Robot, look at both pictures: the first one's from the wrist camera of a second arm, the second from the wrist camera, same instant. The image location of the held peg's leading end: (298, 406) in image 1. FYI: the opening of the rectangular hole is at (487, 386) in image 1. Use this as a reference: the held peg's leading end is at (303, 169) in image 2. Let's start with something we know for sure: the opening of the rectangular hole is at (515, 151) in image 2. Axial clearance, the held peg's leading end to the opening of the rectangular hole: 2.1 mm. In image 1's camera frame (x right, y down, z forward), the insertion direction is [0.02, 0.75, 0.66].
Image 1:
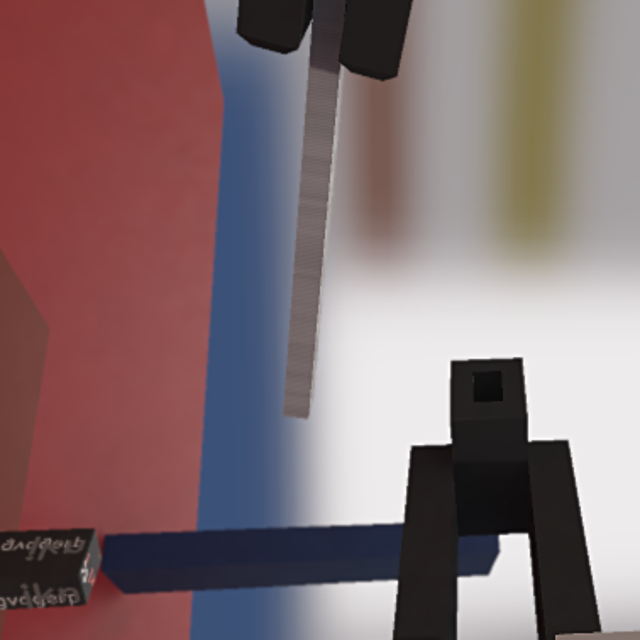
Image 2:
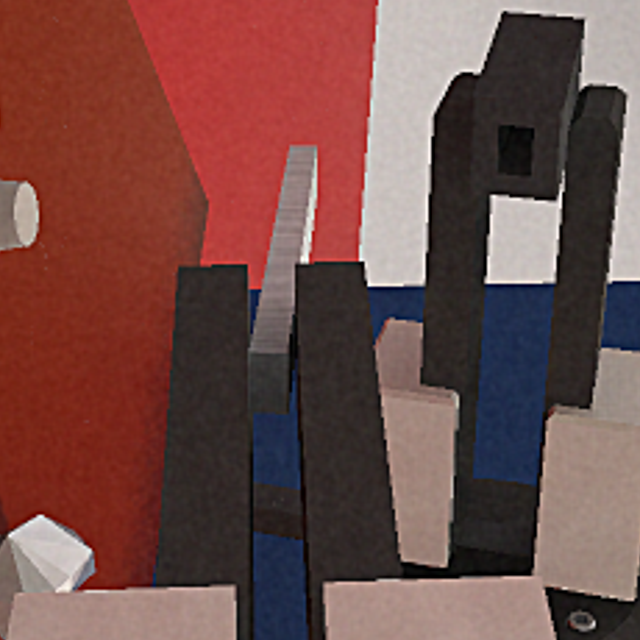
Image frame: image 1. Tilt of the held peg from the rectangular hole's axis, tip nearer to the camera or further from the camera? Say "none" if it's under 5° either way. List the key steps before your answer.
If it were straight, the held peg would be seen about 51° from end-on
It's seen about 60° from end-on
Its rear end leans 60 - 51 = 9° further from the camera, so its tip points nearer to the camera
=> nearer

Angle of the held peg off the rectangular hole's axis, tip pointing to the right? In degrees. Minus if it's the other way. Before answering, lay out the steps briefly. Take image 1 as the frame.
Tip at (298, 406)
50 mm back along its center line: (323, 109)
If it were straight, that would be at (234, 126)
The difference has a component of 85.3 px to the right
At about 7.3 px/mm, that's 85.3 / 7.3 = 11.7 mm
Its rear end leans asin(11.7 / 50) = 14° that way, so its tip points to the left
=> -14

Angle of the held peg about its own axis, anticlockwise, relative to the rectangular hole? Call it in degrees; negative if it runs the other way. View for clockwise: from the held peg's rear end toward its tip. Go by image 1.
1

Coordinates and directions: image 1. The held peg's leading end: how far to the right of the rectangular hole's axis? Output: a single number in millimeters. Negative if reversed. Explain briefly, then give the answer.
Tip at (298, 406), rectangular hole at (487, 386)
Gap along the axis ≈ 2.1 mm
Pushed straight in, it lands at (300, 415)
Its miss has a component of 189.1 px to the left
Scale that way ≈ 5.71 px/mm
Offset = 189.1 / 5.71 = 33.1 mm
=> -33.1

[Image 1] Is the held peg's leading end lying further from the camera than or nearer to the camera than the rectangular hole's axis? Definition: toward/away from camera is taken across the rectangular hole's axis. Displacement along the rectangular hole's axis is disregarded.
nearer

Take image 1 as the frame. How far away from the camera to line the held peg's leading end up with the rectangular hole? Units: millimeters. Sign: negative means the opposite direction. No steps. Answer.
1.5
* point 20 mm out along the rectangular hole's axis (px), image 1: (483, 292)
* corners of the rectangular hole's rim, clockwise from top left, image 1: (472, 371), (501, 370), (503, 401), (473, 402)
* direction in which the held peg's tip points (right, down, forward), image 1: [-0.18, 0.86, 0.47]
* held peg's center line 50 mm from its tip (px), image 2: (282, 302)
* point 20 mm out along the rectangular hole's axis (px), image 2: (495, 221)
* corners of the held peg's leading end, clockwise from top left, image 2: (289, 146), (316, 146), (317, 191), (290, 191)
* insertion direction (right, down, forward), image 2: [0.26, -0.52, 0.82]
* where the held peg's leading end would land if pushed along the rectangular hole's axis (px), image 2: (307, 162)

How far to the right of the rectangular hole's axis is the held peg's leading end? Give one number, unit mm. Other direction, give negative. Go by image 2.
-29.0
